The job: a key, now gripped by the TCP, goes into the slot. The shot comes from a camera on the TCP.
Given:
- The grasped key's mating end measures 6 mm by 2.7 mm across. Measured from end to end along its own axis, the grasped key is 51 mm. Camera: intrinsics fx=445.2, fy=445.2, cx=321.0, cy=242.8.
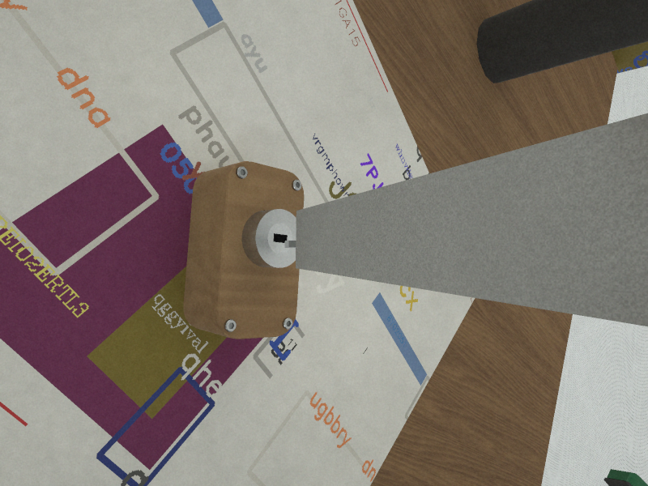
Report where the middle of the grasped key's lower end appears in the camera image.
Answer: [286, 244]

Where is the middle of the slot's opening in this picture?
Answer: [280, 238]

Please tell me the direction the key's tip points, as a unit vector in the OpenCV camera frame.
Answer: [-0.62, 0.01, 0.78]

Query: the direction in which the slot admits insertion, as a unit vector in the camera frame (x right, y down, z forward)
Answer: [-0.67, 0.01, 0.74]

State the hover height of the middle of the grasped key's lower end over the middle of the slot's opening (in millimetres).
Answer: 4 mm

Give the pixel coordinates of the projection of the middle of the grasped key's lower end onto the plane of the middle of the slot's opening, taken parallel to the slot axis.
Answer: [279, 244]

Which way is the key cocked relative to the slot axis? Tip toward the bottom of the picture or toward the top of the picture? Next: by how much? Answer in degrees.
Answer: 0°

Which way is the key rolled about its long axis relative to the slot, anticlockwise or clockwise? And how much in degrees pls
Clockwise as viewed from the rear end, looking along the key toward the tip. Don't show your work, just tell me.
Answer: anticlockwise, 4°

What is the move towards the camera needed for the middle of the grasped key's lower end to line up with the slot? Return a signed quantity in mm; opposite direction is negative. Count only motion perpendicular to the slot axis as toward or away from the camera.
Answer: 0
